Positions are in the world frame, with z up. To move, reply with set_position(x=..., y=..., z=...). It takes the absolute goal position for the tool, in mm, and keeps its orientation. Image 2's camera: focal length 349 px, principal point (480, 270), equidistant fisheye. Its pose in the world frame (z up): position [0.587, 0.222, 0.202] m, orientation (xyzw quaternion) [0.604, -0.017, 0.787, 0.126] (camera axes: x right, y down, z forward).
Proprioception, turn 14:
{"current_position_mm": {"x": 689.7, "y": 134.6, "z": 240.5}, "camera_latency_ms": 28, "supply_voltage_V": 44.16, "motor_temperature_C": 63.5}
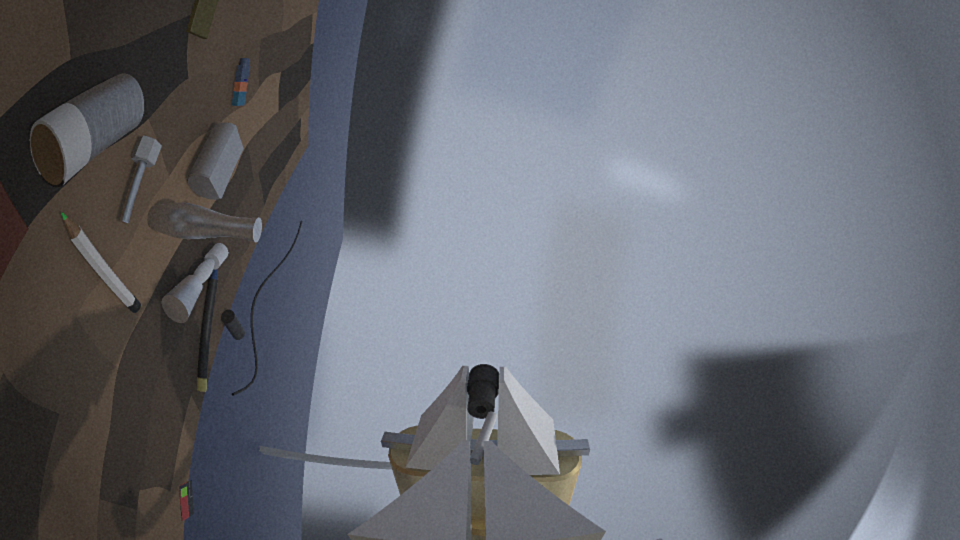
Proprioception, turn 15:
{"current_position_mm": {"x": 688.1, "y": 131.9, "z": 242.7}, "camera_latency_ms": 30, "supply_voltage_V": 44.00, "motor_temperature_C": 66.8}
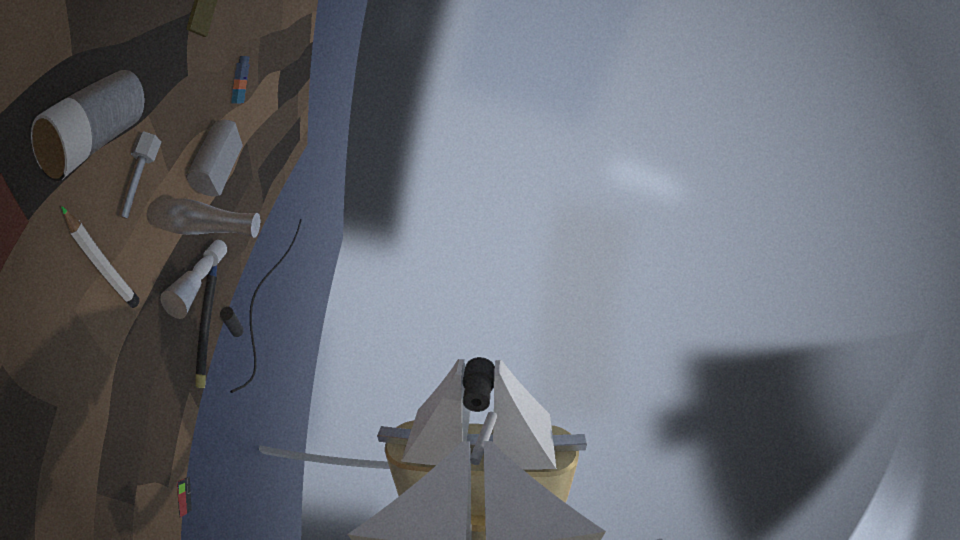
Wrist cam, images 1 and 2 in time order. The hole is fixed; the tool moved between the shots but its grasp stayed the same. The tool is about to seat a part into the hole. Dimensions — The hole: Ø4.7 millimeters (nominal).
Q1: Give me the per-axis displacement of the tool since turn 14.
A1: {"x": -1.6, "y": -2.7, "z": 2.2}

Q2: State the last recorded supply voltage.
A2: 44.00 V
